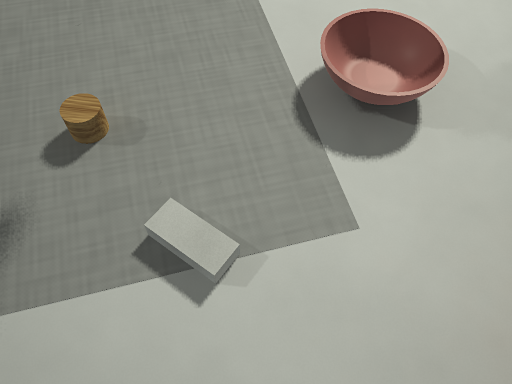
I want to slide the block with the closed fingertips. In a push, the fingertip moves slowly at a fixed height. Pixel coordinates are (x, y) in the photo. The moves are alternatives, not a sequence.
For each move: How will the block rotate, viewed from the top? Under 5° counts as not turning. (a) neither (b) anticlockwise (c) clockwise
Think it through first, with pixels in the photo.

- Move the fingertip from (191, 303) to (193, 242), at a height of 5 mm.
Center of mass: (192, 239)
Looking along the push, its line passes 1 mm right of the center of mass.
The fingertip meets that side 38° from head-on, so it slides along it, and the force ends up right of the center of mass.
That turns it counterclockwise.
Answer: b

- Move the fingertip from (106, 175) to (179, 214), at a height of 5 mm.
Center of mass: (192, 239)
Looking along the push, its line passes 10 mm left of the center of mass.
Pushing on the left turns it clockwise.
Answer: c

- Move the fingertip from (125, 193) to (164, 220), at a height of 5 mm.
Center of mass: (192, 239)
The line of the push goes through the center of mass.
That leaves almost no lever to turn it.
Answer: a
